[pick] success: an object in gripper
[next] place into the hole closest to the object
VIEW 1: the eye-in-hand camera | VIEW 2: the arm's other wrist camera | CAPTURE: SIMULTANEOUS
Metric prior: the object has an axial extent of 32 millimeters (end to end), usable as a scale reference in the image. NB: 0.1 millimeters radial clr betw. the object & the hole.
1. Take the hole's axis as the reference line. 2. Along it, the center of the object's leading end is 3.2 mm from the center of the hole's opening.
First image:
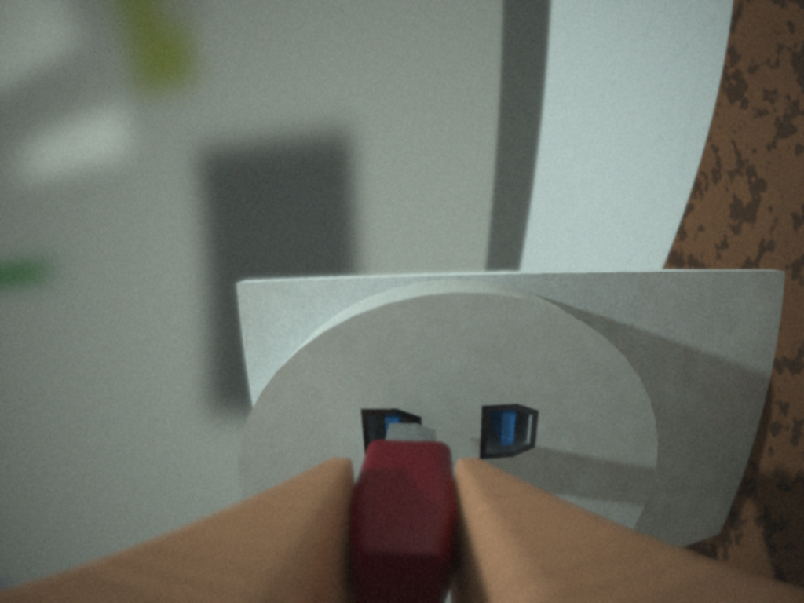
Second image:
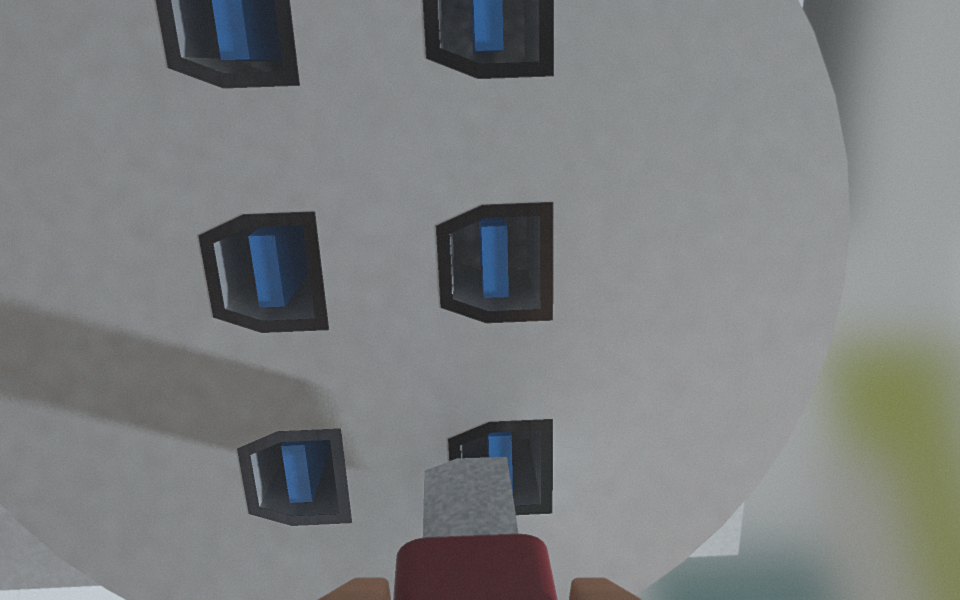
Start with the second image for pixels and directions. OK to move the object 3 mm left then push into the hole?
No. That move goes the wrong way. Swing the object's rear end 5° towards the camera, pivoting on its tip. Turn it 2° counterclockwise, as seen from its rear end. Shift the object 3 mm right. Then slide it straight in.
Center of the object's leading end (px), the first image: (412, 445)
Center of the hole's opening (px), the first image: (392, 436)
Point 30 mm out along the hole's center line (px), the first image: (376, 571)
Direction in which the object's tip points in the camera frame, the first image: [0.06, -0.09, 0.99]
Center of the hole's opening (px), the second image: (501, 469)
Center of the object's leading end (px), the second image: (465, 492)
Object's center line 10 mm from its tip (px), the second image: (470, 579)
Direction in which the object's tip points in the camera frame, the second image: [-0.06, -0.41, 0.91]
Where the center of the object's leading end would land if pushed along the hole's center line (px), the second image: (465, 471)
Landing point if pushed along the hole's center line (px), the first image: (412, 435)
